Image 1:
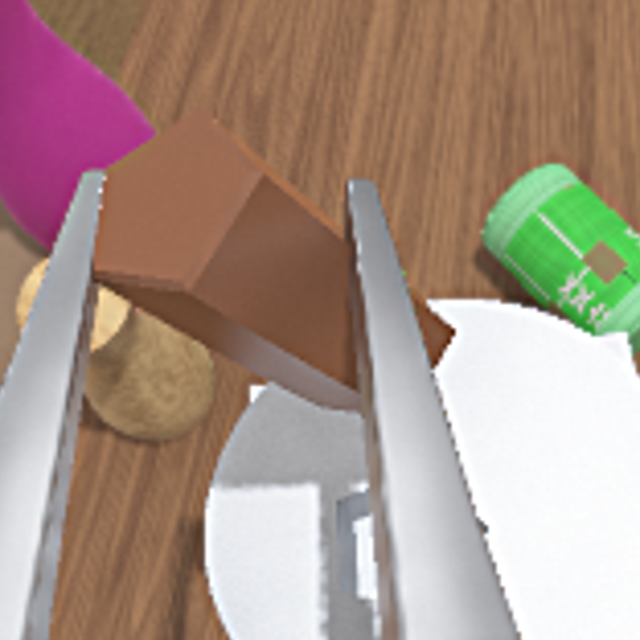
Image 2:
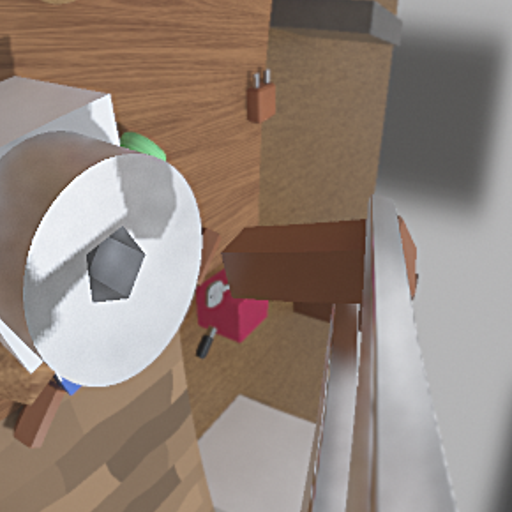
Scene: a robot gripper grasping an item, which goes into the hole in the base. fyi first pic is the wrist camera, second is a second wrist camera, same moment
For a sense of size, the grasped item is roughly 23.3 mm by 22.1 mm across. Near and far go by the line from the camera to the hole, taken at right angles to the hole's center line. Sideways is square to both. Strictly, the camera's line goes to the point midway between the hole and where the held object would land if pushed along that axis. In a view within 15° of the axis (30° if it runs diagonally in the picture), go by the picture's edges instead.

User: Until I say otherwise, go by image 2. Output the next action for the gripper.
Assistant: Swing the item's tail end 12.7° down in the image and 14.3° away from the camera, pivoting on its leading end. Shift the item 17.4 mm down in the image and 15.3 mm toward the camera. Then push it straight in.
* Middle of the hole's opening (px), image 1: (405, 539)
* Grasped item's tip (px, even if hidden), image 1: (381, 352)
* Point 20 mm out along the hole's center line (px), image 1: (392, 521)
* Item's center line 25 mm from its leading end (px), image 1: (295, 293)
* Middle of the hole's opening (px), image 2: (115, 267)
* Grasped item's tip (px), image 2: (243, 265)
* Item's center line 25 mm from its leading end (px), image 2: (311, 265)
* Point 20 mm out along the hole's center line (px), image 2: (159, 290)
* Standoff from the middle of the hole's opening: 36.0 mm
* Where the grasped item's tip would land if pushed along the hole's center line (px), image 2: (160, 233)
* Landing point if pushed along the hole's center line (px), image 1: (406, 415)
